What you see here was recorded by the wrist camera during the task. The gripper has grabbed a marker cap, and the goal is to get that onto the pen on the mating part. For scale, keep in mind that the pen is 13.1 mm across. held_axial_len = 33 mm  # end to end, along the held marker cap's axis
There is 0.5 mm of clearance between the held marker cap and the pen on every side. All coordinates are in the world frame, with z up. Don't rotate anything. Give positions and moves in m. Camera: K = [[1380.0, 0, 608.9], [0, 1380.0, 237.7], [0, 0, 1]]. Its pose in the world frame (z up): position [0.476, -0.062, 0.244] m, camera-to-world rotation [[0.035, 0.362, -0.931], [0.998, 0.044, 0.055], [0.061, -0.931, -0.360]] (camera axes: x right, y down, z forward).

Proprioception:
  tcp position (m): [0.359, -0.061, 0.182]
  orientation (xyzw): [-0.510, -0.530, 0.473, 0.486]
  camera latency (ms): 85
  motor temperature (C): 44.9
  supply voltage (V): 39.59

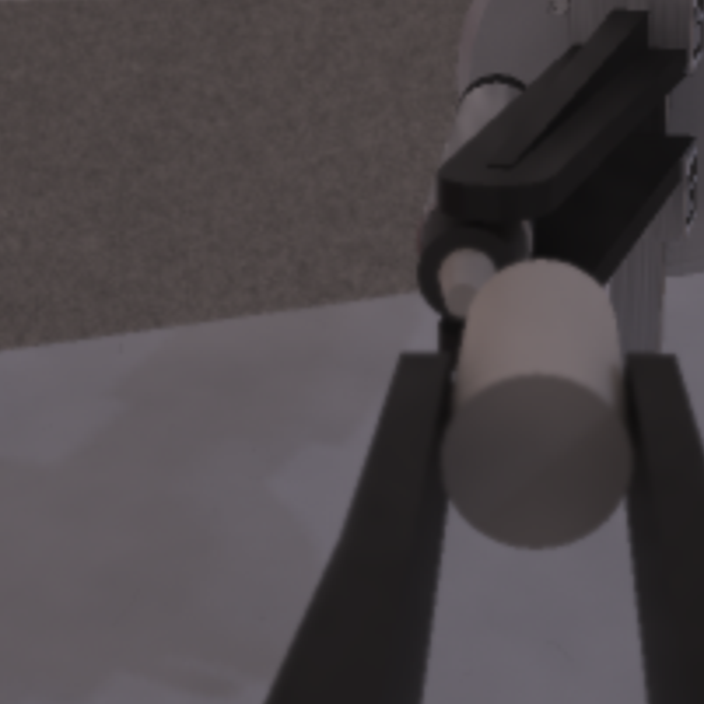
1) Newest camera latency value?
85 ms
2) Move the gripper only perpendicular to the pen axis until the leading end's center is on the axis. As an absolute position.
[0.359, -0.070, 0.183]
